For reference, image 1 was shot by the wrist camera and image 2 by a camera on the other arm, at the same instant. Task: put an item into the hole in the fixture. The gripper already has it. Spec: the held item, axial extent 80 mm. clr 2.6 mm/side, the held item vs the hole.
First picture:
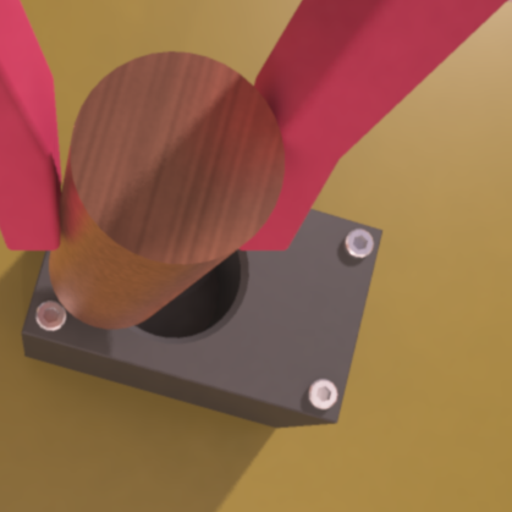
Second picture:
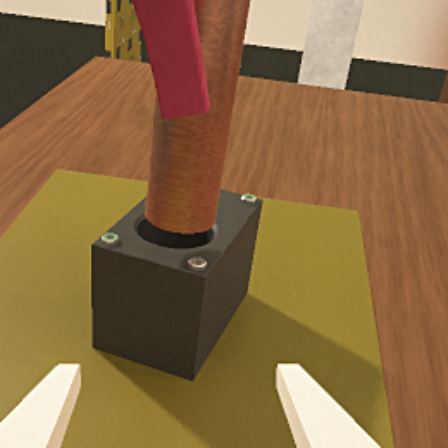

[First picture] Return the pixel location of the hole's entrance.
[174, 268]
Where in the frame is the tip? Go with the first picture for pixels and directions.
[112, 266]
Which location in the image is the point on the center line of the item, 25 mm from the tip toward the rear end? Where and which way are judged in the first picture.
[125, 243]
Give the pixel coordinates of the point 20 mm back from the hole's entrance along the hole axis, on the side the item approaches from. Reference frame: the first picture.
[188, 249]
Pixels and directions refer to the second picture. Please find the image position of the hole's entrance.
[176, 227]
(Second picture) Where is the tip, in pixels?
[180, 216]
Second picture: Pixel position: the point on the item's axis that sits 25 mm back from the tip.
[187, 154]
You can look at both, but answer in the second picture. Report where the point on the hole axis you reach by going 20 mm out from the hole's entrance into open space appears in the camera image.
[179, 183]
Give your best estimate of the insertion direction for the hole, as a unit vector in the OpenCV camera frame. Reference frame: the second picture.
[-0.08, 0.80, 0.59]
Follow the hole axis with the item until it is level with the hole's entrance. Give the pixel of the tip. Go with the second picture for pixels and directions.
[177, 246]
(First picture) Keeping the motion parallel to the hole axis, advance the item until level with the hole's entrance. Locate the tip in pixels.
[107, 278]
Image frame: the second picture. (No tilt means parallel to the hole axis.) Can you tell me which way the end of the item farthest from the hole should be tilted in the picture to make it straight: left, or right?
Left
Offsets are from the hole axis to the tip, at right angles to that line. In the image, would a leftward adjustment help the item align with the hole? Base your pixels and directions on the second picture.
Yes
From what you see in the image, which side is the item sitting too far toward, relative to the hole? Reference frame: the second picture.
The right
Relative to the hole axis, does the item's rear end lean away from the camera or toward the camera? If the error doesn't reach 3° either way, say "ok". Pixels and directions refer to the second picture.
ok
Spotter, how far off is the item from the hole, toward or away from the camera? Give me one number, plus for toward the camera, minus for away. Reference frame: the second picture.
+16.0 mm
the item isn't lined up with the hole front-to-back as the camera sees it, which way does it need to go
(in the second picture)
back, away from the camera
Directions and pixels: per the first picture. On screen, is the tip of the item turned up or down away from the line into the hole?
up
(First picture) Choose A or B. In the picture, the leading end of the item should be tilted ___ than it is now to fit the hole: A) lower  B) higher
A
